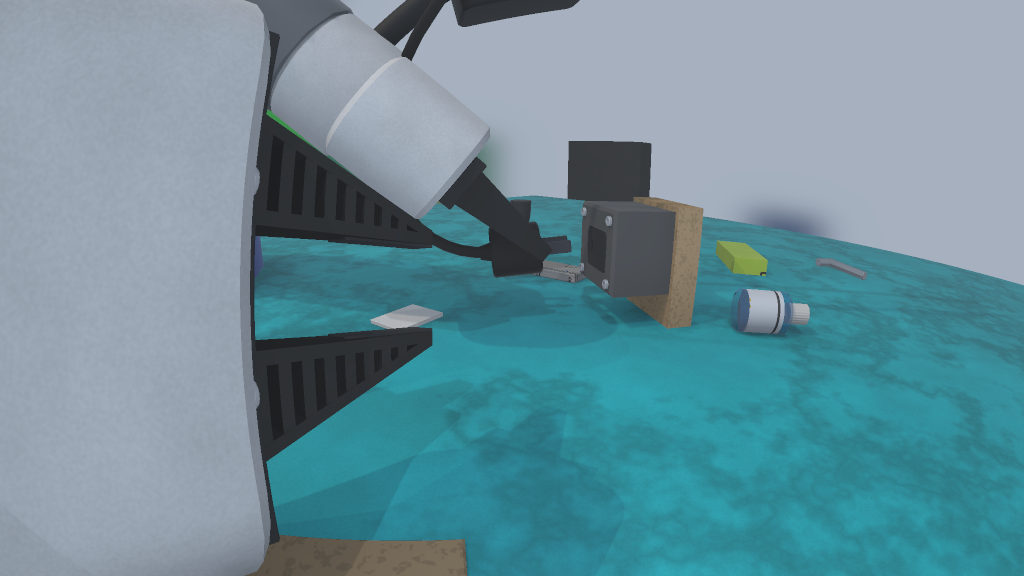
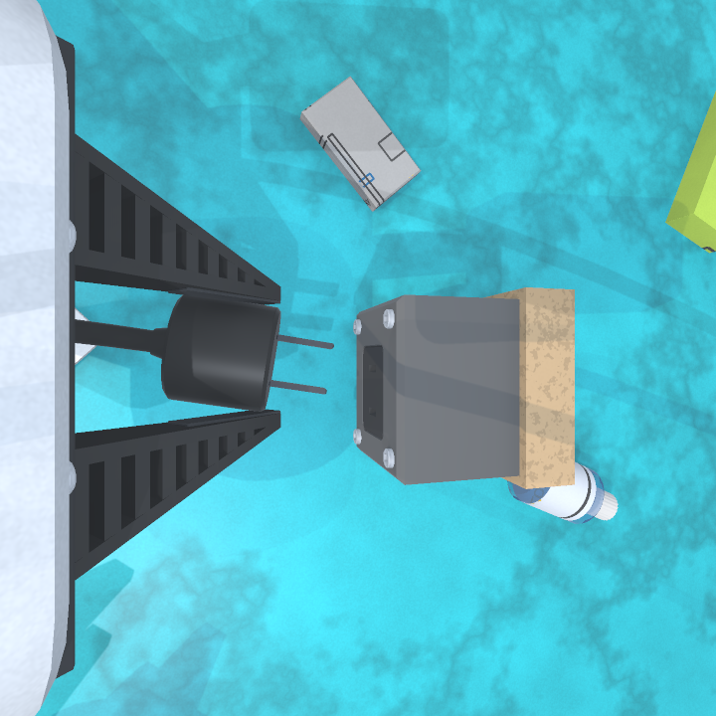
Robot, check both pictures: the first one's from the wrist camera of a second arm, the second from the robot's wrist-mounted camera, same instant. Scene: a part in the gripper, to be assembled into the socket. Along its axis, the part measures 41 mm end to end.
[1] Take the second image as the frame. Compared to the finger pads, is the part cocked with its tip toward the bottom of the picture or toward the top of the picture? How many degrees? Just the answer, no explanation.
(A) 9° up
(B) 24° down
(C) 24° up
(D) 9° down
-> D

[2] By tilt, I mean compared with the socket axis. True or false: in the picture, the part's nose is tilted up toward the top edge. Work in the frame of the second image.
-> False

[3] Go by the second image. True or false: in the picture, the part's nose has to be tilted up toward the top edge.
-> True

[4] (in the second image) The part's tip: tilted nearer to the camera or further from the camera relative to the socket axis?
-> Nearer

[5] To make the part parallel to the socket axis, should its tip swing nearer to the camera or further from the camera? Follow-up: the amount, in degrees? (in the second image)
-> 6° further

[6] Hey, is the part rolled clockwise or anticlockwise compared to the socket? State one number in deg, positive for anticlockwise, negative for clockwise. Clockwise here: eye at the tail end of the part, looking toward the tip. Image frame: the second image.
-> 0

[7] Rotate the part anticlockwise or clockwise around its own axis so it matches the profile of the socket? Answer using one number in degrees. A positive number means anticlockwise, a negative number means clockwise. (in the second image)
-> 0

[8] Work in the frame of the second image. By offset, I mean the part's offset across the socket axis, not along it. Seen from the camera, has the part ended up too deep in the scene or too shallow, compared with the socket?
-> Too shallow

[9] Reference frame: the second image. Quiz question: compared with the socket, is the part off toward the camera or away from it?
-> Toward it

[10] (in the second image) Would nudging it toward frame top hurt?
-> Yes

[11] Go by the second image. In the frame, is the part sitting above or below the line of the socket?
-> Above

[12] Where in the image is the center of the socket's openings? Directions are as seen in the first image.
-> (596, 248)

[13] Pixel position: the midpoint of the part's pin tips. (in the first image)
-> (569, 243)

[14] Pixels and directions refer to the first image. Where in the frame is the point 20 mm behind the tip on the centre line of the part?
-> (531, 247)

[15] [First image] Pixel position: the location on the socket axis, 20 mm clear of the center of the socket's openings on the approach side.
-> (560, 249)

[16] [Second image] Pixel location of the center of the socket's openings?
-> (372, 390)

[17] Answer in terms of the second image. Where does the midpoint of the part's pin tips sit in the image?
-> (329, 368)

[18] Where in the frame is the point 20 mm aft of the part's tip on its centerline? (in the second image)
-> (257, 357)

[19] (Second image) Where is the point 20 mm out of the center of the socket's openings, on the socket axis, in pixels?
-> (304, 391)

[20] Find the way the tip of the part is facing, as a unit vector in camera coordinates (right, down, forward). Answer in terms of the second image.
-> [0.98, 0.16, 0.15]

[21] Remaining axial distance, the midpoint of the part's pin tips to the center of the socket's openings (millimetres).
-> 13.1 mm

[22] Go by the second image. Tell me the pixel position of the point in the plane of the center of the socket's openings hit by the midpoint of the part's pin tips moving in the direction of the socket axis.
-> (373, 368)

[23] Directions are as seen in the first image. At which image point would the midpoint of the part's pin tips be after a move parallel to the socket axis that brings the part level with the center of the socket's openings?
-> (592, 243)

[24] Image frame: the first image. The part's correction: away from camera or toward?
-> Toward the camera.

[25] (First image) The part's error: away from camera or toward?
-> Away from the camera.
